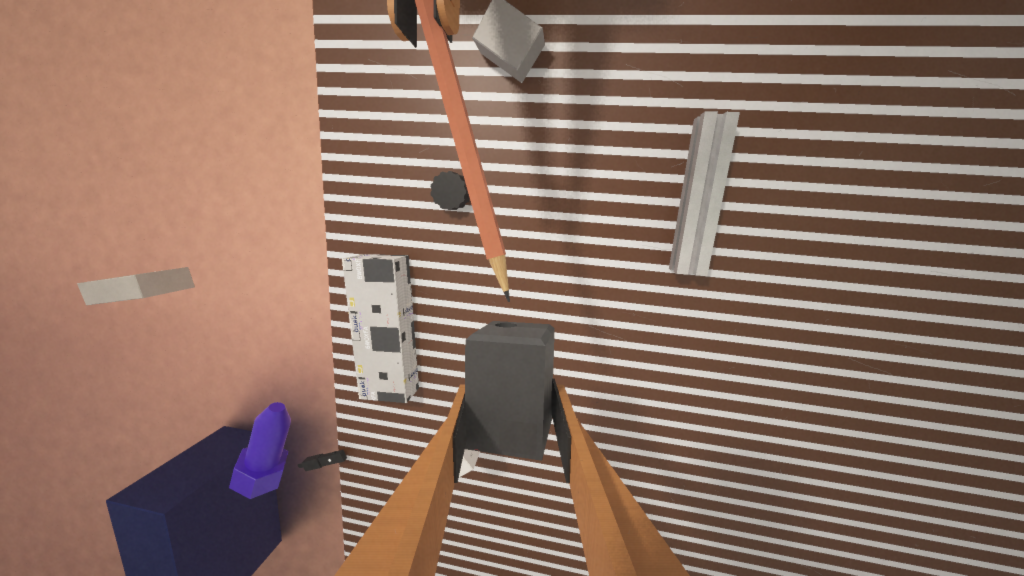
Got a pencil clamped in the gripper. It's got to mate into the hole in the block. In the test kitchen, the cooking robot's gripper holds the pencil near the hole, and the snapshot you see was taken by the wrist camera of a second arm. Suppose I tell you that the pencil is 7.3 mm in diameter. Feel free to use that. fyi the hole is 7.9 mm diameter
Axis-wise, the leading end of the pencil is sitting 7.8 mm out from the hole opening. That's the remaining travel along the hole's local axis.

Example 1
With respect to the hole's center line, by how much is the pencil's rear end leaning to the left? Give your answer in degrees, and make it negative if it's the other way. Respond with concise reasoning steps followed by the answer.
Leading end at [509, 301]
50 mm back along its center line: [470, 162]
If it were straight, that would be at [511, 156]
The difference has a component of 41.0 px to the left
At about 2.92 px/mm, that's 41.0 / 2.92 = 14.0 mm
Its rear end leans asin(14.0 / 50) = 16° that way, so its leading end points to the right
=> +16
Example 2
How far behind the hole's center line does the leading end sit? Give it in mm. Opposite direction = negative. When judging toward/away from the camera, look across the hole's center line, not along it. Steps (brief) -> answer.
Leading end at [509, 301], hole at [506, 325]
Gap along the axis ≈ 7.8 mm
Pushed straight in, it lands at [508, 323]
Its miss has a component of 1.6 px away from the viewer
Scale that way ≈ 0.54 px/mm
Offset = 1.6 / 0.54 = 3.0 mm
=> +3.0
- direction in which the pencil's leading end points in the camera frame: [0.26, 0.96, 0.08]
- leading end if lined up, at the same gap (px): [506, 302]
